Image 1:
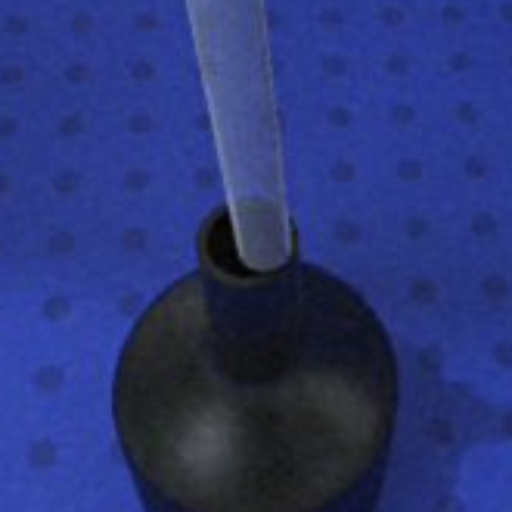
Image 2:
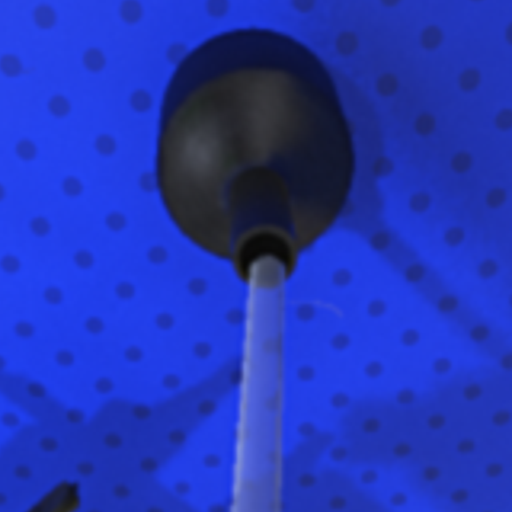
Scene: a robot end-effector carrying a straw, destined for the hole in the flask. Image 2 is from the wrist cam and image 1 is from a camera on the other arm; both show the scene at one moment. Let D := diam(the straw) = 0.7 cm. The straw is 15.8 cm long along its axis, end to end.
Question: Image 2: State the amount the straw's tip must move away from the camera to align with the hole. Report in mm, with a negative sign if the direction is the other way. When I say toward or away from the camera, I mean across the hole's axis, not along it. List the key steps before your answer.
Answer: Image 2: tip at [268, 272], hole at [264, 257]
Image 1: tip at [264, 246], hole at [247, 240]
Let g be the gap along the axis, d the offset away from image 2's camera, and s the offset to the right in image 2
s ≈ 0.3 mm
In image 2 it looks 3.0 mm out along the axis: 0.43 g + 0.9 d = 3.0
In image 1 it looks -0.9 mm out along the axis: 0.5 g - 0.59 d + 0.63 s = -0.9
Solving: g = 1.1 mm, d = 2.8 mm
Answer: -2.8

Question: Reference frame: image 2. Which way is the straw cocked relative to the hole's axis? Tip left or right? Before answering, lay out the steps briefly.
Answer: Tip at [268, 272]
50 mm back along its center line: [261, 411]
If it were straight, that would be at [283, 410]
The difference has a component of 22.6 px left
At about 6.05 px/mm, that's 22.6 / 6.05 = 3.7 mm
Its rear end leans asin(3.7 / 50) = 4° that way, so its tip points right
Answer: right
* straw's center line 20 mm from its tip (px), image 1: [252, 169]
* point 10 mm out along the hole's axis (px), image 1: [244, 200]
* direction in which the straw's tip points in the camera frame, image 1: [-0.02, 0.54, 0.84]
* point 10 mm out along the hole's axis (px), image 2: [267, 280]
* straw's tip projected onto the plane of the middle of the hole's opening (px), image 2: [267, 270]
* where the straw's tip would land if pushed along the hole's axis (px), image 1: [265, 250]

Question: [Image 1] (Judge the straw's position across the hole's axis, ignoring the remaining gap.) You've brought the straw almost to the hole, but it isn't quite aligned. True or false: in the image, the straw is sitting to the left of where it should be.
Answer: False

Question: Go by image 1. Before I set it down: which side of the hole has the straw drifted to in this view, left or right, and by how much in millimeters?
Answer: Right, 2.2 millimeters
